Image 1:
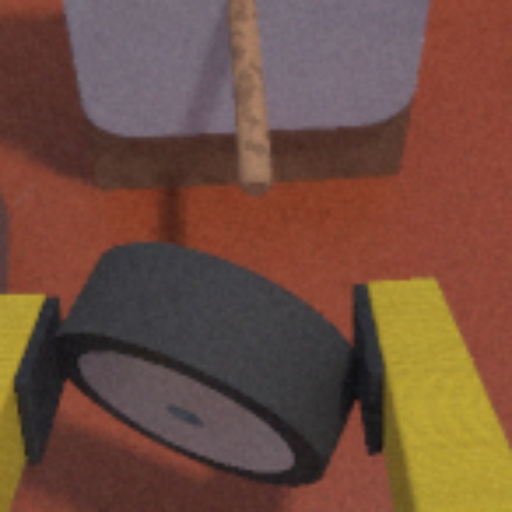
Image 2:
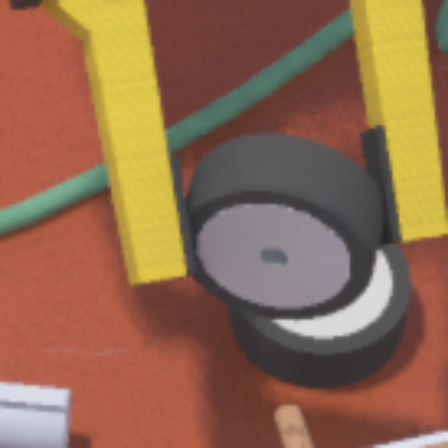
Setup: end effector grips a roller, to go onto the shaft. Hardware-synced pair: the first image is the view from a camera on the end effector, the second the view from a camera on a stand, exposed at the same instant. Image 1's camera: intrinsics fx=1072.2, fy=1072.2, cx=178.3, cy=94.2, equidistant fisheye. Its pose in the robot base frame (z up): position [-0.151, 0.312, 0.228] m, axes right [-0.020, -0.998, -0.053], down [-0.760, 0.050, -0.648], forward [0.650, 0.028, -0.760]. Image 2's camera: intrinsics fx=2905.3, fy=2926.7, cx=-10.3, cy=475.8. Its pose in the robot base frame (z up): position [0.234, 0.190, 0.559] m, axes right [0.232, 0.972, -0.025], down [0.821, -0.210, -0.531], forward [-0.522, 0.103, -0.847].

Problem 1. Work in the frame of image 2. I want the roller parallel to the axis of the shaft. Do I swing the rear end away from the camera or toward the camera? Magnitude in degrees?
toward, 11°
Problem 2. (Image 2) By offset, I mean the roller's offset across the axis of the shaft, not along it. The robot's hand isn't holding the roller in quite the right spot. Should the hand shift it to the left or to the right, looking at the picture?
It should shift it to the left.
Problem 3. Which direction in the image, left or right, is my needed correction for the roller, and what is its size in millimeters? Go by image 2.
Left, 7.6 mm
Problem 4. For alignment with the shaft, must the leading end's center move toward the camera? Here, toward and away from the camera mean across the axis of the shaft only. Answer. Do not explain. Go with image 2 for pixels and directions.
no
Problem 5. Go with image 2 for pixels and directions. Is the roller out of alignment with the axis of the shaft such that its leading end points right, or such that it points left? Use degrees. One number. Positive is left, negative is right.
25
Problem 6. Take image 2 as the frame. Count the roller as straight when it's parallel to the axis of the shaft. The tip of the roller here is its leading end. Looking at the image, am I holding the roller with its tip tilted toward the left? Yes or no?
Yes
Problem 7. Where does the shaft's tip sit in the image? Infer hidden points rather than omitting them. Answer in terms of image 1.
(256, 188)
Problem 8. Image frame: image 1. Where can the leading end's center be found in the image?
(230, 324)
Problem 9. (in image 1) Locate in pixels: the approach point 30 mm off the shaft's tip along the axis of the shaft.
(269, 361)
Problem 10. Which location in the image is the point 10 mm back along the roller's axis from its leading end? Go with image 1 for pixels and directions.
(198, 388)
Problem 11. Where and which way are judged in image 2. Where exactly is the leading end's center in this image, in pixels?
(273, 257)
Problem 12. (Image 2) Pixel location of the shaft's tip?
(286, 410)
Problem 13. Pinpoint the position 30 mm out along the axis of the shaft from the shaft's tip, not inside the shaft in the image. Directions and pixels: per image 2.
(242, 286)
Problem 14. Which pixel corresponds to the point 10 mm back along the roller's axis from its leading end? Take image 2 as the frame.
(282, 219)
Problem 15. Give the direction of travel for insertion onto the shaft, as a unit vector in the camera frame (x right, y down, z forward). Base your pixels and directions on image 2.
[0.23, 0.82, -0.52]
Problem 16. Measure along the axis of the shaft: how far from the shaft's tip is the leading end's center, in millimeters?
28.8 mm
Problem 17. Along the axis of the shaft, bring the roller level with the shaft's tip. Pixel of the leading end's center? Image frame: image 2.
(316, 376)
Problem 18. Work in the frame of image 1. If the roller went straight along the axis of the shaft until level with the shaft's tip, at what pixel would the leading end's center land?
(220, 153)
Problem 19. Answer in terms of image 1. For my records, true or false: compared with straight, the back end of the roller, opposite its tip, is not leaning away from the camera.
False
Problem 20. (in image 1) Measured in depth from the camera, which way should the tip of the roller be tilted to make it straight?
Away from the camera
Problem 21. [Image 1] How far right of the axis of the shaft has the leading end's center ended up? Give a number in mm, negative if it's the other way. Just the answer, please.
-5.1
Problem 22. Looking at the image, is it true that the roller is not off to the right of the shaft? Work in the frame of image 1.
Yes
